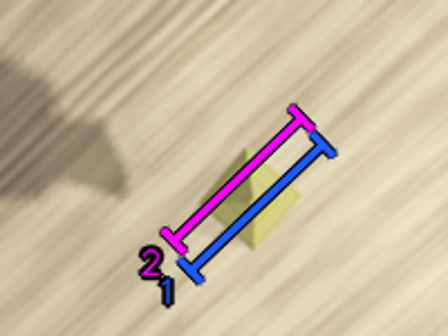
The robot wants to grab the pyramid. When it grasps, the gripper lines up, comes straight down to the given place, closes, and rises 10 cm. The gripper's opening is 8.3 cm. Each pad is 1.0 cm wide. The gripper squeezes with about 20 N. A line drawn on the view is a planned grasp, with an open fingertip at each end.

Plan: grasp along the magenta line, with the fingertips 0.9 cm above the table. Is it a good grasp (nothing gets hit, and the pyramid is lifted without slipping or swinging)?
No.
